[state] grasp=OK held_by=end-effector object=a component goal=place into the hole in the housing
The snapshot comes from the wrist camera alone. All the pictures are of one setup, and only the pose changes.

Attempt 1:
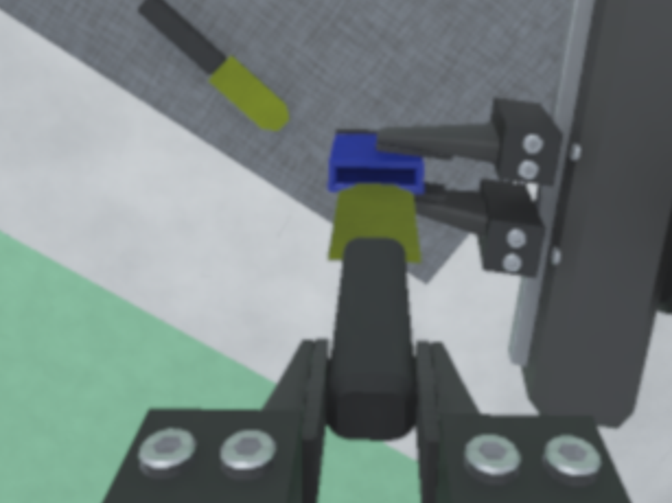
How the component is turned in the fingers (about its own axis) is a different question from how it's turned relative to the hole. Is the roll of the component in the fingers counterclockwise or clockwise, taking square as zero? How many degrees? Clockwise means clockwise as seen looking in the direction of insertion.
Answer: 0 degrees

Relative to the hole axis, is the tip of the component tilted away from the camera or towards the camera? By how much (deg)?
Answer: 0 degrees

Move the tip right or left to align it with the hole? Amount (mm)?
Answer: 0 mm

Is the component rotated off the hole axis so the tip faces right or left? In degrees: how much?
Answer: 0 degrees

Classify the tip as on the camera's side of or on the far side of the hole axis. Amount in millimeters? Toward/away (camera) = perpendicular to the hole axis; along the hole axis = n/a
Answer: 0 mm
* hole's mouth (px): (375, 177)
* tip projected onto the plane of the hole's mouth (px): (375, 177)
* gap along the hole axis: 8 mm

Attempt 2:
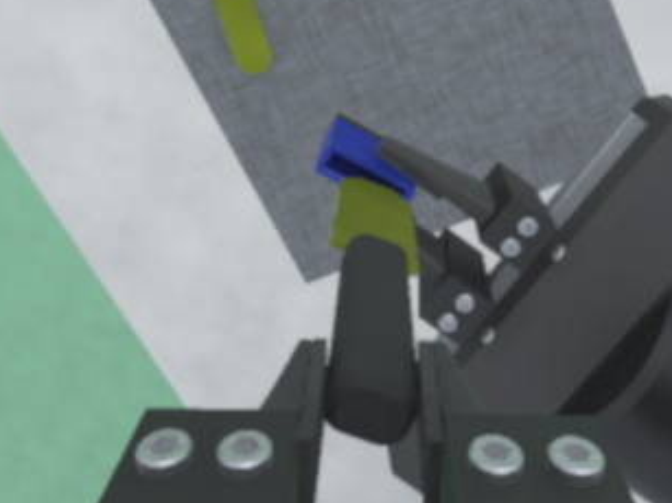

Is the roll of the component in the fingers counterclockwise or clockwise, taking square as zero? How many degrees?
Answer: clockwise, 21 degrees

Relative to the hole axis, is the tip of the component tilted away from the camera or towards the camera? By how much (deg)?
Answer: 0 degrees

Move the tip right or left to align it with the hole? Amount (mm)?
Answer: left, 3 mm

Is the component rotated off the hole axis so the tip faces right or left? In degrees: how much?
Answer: 0 degrees

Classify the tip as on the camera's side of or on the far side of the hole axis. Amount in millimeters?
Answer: far side, 1 mm
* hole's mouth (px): (365, 180)
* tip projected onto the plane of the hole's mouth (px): (375, 185)
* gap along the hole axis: 0 mm

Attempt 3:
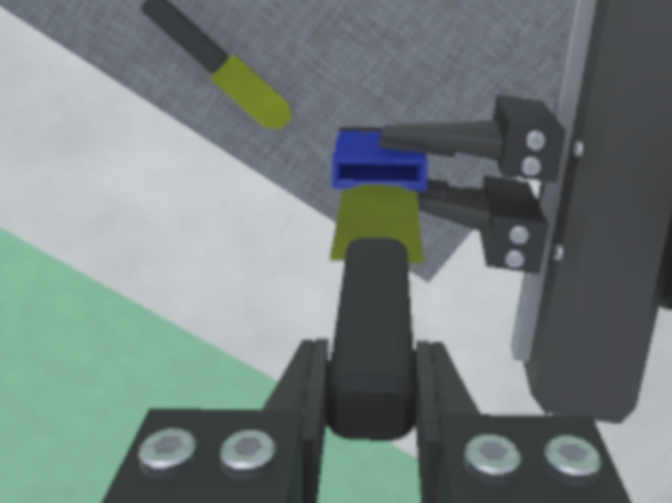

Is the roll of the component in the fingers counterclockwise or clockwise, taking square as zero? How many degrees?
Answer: 0 degrees

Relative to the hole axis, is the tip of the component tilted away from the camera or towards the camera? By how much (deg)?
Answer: 0 degrees

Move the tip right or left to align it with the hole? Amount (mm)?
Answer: 0 mm

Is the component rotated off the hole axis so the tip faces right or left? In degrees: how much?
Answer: right, 1 degree

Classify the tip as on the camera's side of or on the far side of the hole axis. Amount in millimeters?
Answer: far side, 1 mm
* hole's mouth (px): (379, 173)
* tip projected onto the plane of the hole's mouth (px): (379, 175)
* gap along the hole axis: 10 mm

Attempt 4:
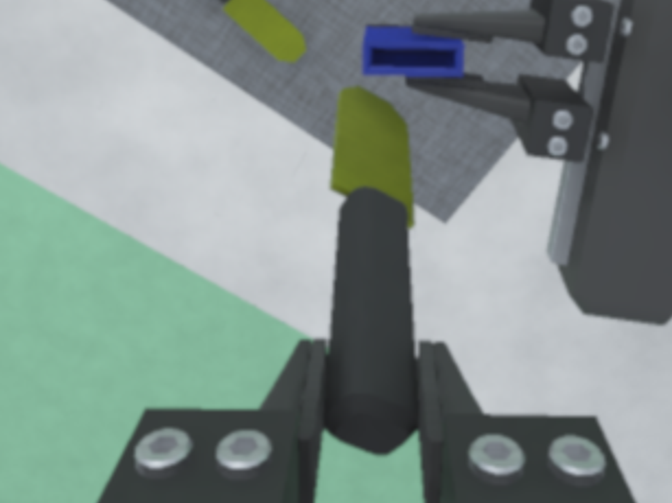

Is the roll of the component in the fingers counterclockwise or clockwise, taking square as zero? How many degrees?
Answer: clockwise, 31 degrees

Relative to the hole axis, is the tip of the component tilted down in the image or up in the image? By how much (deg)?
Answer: up, 17 degrees

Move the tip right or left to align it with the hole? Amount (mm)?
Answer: right, 12 mm

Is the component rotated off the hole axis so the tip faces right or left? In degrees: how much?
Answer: 0 degrees

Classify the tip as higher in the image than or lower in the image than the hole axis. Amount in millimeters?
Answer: lower, 9 mm
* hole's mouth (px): (413, 58)
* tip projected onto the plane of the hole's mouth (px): (374, 87)

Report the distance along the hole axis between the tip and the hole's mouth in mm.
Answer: Unclear from nearly end-on: probably 3 to 25 mm. A side view would settle it.

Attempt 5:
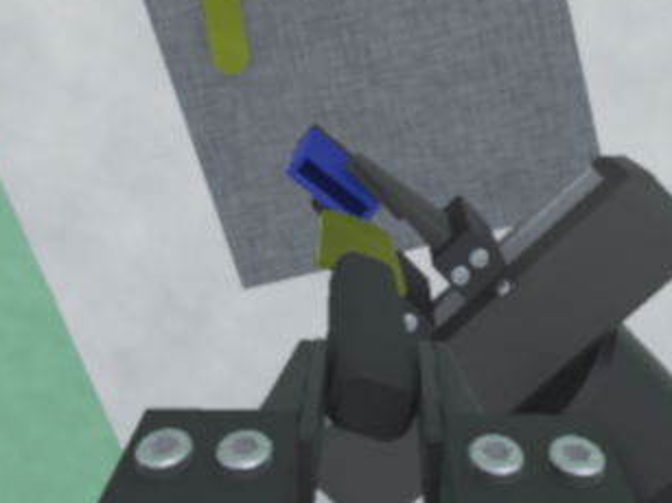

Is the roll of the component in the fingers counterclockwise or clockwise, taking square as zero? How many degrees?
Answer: clockwise, 20 degrees

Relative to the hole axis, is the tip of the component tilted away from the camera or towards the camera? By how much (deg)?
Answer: away, 4 degrees

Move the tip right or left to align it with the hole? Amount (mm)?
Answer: left, 7 mm

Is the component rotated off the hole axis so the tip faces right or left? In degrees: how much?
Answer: left, 2 degrees

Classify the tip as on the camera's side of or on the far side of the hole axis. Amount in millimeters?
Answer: far side, 6 mm
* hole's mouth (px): (333, 190)
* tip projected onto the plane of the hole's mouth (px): (355, 210)
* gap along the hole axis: 8 mm

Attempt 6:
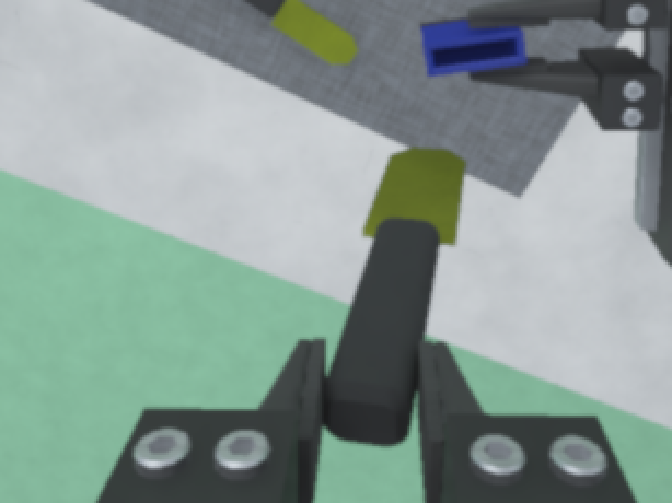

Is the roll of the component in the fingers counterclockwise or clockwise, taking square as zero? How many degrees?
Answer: 0 degrees

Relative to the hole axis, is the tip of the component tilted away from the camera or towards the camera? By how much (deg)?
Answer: towards, 2 degrees

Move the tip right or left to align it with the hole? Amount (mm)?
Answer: right, 20 mm

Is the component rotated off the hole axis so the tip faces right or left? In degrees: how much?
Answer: right, 9 degrees

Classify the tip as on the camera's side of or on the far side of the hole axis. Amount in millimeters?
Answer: far side, 22 mm
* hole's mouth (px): (475, 53)
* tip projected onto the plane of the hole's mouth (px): (429, 137)

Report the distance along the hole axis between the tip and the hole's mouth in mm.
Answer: Unclear from nearly end-on: probably 6 to 28 mm. A side view would settle it.

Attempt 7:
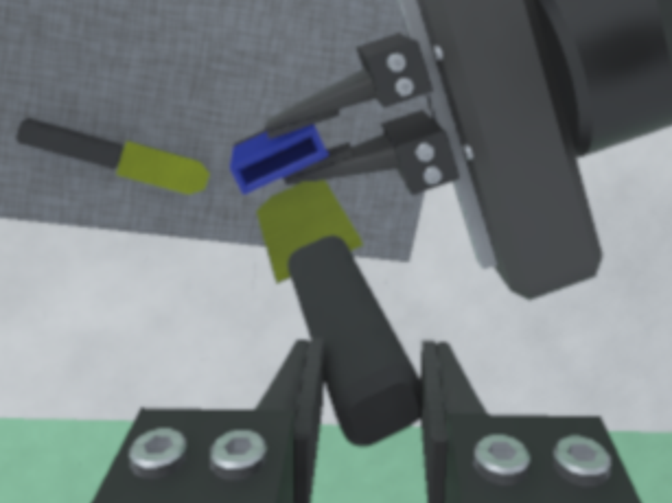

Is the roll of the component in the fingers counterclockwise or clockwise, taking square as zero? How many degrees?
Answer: counterclockwise, 21 degrees

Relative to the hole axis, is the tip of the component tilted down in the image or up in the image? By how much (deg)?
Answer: up, 4 degrees

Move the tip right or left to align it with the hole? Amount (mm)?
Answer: left, 2 mm

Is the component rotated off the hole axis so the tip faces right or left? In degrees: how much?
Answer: left, 5 degrees

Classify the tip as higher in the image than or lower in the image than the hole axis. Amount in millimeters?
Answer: lower, 5 mm
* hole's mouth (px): (279, 161)
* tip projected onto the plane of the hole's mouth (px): (286, 176)

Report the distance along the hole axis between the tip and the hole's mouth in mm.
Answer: Unclear from nearly end-on: probably 10 to 34 mm. A side view would settle it.
